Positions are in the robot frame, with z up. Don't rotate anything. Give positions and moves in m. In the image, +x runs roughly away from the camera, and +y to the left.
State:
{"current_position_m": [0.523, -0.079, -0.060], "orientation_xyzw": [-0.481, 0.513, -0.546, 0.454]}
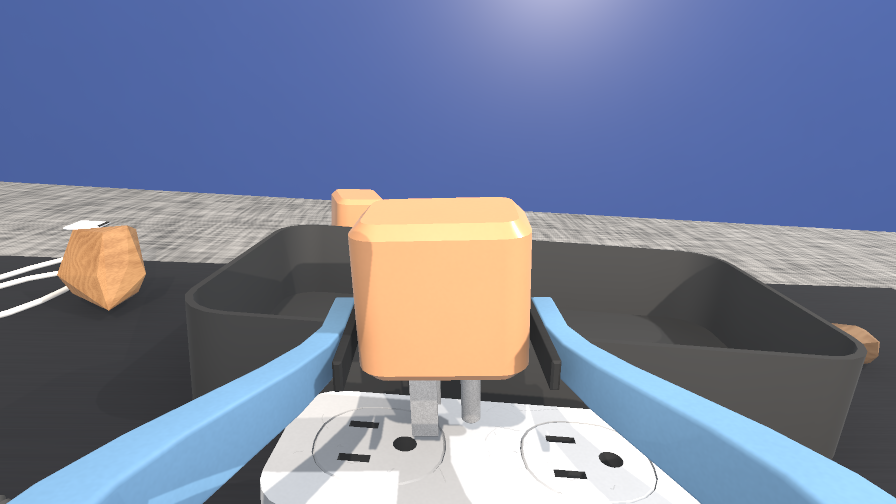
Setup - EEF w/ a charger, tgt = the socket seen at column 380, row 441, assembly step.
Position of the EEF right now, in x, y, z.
[0.523, -0.079, -0.060]

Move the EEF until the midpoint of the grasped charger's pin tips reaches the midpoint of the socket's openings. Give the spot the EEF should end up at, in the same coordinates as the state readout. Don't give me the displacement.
[0.519, -0.062, -0.063]

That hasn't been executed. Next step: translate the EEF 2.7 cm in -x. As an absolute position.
[0.496, -0.079, -0.060]
